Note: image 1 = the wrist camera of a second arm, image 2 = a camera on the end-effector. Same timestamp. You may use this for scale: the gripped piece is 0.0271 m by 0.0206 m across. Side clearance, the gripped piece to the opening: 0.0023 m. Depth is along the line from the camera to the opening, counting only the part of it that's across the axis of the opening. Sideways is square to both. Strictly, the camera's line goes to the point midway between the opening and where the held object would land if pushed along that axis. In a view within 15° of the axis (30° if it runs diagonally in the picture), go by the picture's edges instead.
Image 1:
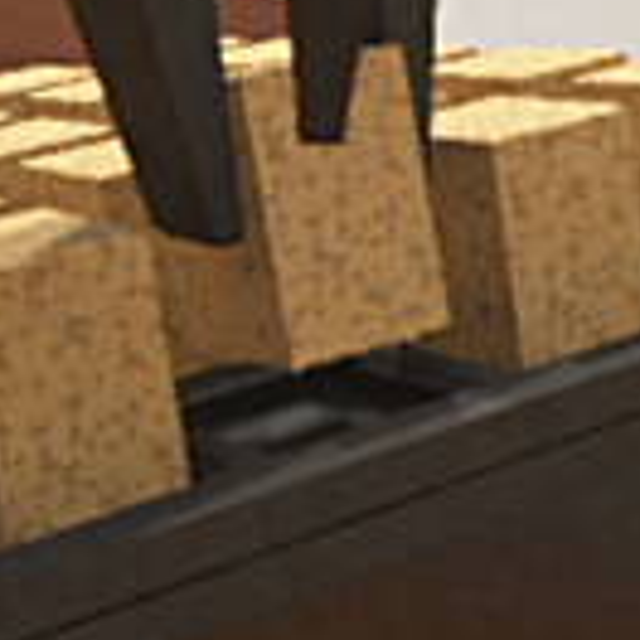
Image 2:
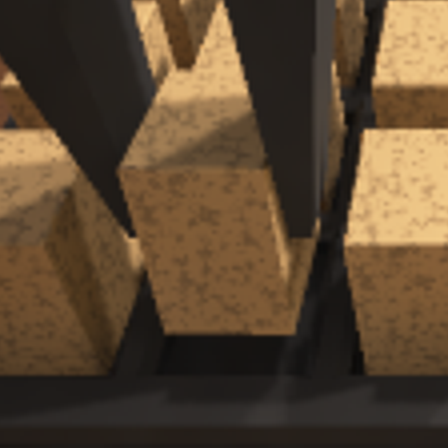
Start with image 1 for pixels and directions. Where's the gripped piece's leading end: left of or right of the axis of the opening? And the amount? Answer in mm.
Right, 2.2 mm
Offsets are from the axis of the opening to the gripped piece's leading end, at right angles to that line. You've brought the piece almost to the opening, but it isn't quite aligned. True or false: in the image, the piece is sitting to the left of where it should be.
False
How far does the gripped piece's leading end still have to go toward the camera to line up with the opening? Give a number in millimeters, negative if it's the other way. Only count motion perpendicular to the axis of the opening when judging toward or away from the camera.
-0.5
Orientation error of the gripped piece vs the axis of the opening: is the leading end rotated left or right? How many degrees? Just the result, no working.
Right, 1°
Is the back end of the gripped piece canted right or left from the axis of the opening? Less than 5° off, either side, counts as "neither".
neither
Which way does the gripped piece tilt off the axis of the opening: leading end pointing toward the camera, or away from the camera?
Toward
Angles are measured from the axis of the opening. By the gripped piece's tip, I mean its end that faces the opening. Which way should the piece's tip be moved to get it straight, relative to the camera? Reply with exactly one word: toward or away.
away
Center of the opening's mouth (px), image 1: [304, 391]
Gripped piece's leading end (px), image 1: [315, 341]
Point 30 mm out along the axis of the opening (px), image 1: [264, 143]
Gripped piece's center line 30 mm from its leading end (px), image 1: [269, 90]
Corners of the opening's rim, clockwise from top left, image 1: [150, 398], [326, 343], [467, 383], [277, 448]
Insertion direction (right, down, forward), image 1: [0.14, 0.97, 0.18]
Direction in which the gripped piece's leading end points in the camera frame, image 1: [0.17, 0.98, 0.09]
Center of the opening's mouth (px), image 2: [245, 295]
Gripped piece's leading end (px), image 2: [247, 278]
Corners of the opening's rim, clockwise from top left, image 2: [194, 232], [329, 232], [303, 367], [151, 367]
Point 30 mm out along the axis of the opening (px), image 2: [206, 165]
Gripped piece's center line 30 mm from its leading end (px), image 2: [216, 130]
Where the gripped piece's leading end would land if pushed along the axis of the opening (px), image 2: [254, 301]
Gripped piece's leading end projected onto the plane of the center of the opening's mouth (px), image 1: [323, 389]
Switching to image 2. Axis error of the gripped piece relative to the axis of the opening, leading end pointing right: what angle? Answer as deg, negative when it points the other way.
-3
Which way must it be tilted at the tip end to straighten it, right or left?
right
